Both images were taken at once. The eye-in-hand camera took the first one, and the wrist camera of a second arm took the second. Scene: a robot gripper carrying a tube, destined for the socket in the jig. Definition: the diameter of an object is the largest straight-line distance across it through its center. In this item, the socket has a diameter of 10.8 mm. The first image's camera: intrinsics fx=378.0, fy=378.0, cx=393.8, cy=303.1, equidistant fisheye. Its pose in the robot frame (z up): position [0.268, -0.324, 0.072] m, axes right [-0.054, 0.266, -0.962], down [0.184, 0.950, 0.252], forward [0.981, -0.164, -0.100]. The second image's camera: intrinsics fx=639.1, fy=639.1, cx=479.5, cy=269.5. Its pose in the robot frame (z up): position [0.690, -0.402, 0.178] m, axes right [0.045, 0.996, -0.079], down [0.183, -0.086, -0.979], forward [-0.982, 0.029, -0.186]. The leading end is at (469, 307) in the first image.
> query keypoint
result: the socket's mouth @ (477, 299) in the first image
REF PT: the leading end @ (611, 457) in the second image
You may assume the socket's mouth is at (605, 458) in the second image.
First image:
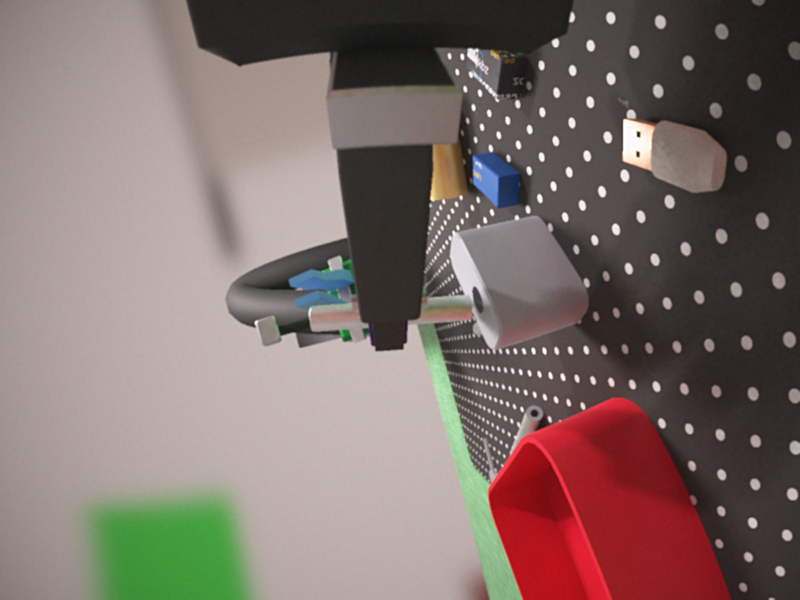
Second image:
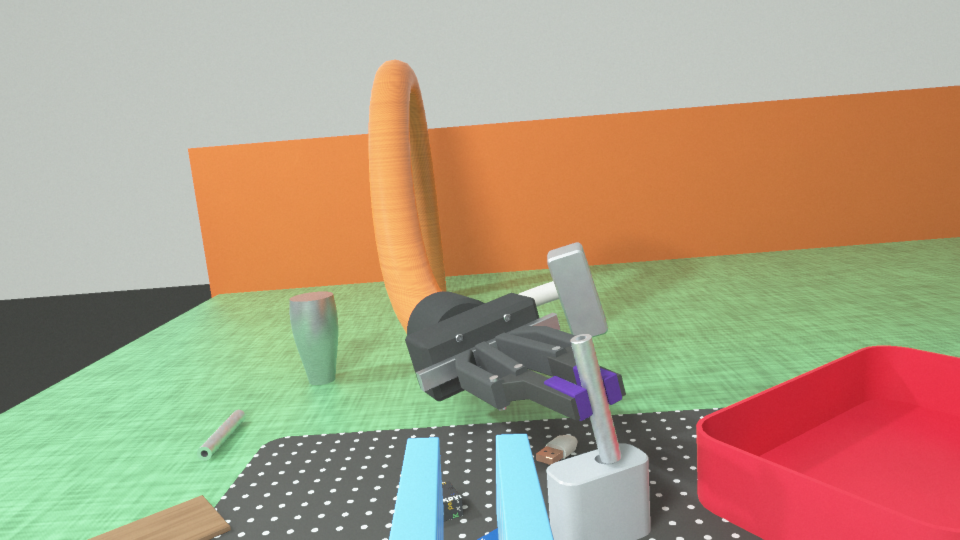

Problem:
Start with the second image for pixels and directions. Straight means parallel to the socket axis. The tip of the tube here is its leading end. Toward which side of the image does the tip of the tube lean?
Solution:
Right

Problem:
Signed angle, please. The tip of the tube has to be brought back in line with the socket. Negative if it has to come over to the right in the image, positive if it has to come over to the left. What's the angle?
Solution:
10°

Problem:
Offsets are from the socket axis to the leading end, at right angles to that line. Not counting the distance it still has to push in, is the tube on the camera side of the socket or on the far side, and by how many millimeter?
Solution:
On the camera side, 3.8 mm.

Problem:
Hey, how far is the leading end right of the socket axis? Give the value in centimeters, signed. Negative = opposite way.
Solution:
+0.25

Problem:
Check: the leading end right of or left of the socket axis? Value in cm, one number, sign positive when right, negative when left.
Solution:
+0.25

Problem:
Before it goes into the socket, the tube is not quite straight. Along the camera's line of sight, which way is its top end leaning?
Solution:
Toward the camera

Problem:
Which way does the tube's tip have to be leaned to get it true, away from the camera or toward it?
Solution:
Toward
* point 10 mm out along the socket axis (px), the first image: (453, 306)
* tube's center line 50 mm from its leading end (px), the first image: (341, 316)
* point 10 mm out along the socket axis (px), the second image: (604, 439)
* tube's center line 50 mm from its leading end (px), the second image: (586, 361)
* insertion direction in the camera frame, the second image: [0.08, 0.98, 0.19]
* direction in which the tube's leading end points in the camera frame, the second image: [0.27, 0.94, 0.22]
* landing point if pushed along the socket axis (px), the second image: (611, 462)
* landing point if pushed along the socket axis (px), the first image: (475, 305)
